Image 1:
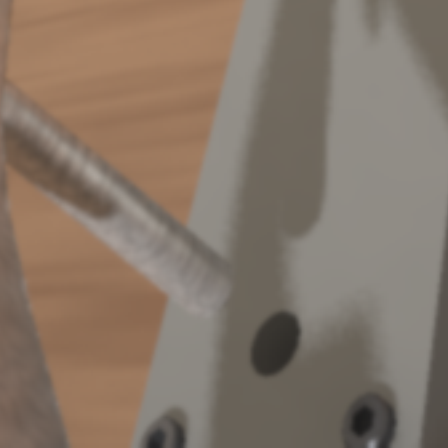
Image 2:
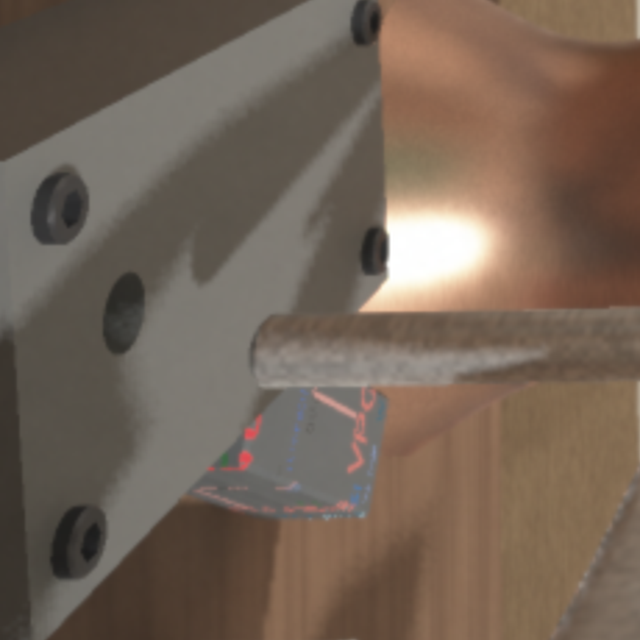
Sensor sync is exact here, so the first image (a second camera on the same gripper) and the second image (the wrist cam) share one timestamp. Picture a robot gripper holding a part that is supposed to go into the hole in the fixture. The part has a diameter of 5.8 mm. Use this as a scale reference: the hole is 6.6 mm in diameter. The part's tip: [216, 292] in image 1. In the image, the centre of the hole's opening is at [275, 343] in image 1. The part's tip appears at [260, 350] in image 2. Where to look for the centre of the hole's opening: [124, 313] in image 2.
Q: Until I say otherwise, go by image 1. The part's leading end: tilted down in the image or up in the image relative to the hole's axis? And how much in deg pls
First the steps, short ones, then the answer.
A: Leading end at [216, 292]
20 mm back along its center line: [77, 178]
If it were straight, that would be at [77, 178]
The difference has a component of 0.0 px down in the image
At about 11.42 px/mm, that's 0.0 / 11.42 = 0.0 mm
Its rear end leans asin(0.0 / 20) = 0° that way
=> 0°
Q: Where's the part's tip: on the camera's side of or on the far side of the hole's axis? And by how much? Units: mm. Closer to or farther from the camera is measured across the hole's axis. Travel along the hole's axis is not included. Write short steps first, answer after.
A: Image 1: leading end at [216, 292], hole at [275, 343]
Image 2: leading end at [260, 350], hole at [124, 313]
Let g be the gap along the axis, d the offset away from image 1's camera, and s the offset downward in image 1
s ≈ -0.1 mm
In image 1 it looks 7.0 mm out along the axis: 0.77 g + 0.64 d = 7.0
In image 2 it looks 3.1 mm across the axis (down is positive): -0.99 d - 0.16 s = 3.1
Solving: g = 11.7 mm, d = -3.1 mm
=> Camera's side, 3.1 mm
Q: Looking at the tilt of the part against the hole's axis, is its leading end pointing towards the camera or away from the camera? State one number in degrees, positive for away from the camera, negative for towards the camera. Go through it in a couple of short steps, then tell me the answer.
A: If it were straight, the part would be seen about 53° from end-on
It's seen about 53° from end-on
Its rear end leans 53 - 53 = 0°
=> 0
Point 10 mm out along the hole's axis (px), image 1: [211, 290]
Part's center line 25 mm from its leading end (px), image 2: [565, 345]
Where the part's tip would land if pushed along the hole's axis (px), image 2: [116, 353]
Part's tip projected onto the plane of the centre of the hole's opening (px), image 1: [292, 355]
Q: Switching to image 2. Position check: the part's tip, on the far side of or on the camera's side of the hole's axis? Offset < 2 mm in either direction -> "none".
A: none
